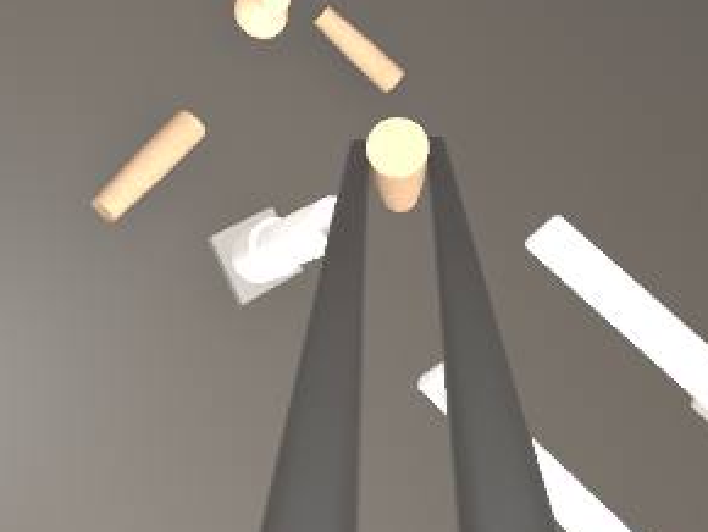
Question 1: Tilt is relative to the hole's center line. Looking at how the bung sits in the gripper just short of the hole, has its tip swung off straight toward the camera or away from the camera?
Its tip has swung 31° away from the camera.

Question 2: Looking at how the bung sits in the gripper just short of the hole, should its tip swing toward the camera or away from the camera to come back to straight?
Its tip should swing 31° toward the camera.

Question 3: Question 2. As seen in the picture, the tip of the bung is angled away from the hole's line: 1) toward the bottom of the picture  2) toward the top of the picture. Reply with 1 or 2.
1

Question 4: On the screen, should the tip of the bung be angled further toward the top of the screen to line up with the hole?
Yes

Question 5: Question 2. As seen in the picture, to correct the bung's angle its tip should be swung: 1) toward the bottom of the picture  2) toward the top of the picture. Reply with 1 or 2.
2
